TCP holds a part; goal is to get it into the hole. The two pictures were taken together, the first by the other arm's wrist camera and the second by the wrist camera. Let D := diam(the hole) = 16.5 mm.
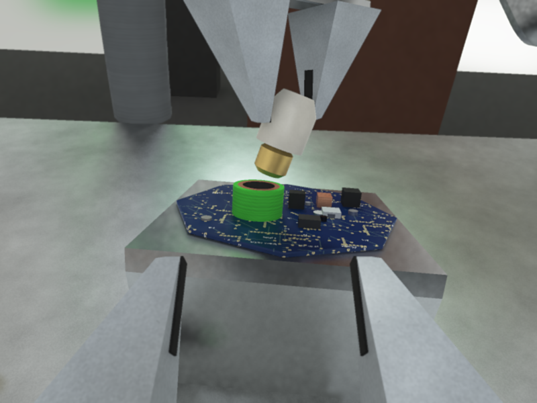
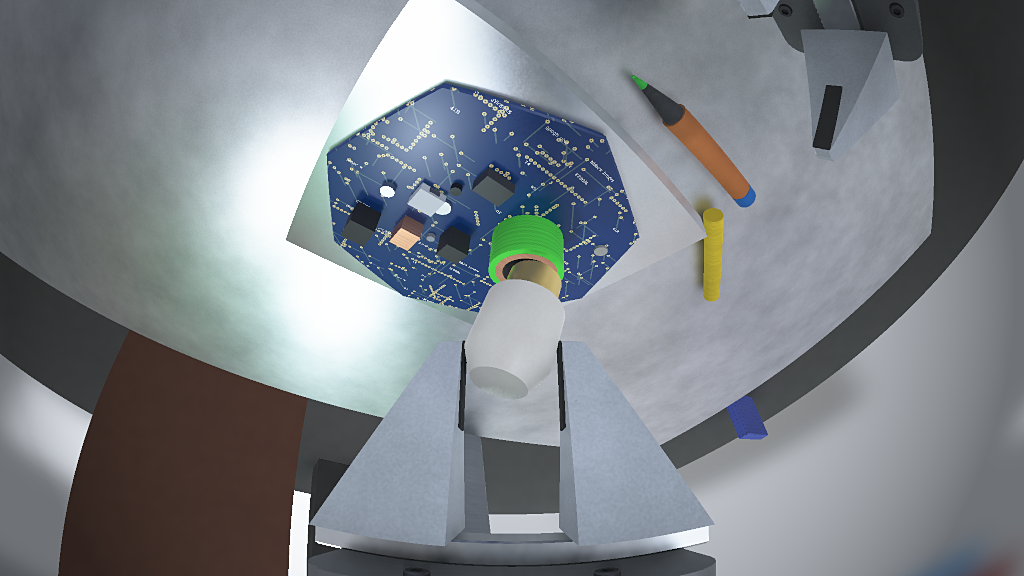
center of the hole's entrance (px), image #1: (258, 185)
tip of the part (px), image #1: (268, 173)
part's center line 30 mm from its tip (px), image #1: (291, 113)
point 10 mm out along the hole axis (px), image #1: (260, 165)
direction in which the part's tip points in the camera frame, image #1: [-0.35, 0.90, 0.26]
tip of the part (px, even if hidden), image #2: (537, 275)
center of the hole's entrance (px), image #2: (526, 273)
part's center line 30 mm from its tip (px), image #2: (508, 355)
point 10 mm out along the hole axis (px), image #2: (525, 298)
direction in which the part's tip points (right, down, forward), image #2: [0.28, -0.70, 0.66]
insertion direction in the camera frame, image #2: [0.06, -0.84, 0.54]
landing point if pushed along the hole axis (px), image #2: (537, 253)
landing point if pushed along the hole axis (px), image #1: (267, 191)

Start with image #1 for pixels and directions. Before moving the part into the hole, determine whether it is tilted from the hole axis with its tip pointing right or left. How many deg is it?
left, 16.9 degrees

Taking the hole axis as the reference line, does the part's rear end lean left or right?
right

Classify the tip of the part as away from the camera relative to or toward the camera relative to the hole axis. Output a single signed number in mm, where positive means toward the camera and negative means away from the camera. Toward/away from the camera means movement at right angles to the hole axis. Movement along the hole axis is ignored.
+10.8

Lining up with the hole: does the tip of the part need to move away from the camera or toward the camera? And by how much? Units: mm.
away, 10.8 mm

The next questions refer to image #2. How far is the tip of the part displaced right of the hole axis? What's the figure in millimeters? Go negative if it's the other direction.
+3.5

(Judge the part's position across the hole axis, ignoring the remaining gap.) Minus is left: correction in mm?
-3.5 mm

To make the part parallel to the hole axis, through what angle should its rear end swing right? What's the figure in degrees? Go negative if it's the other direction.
+13.0

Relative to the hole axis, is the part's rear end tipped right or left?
left
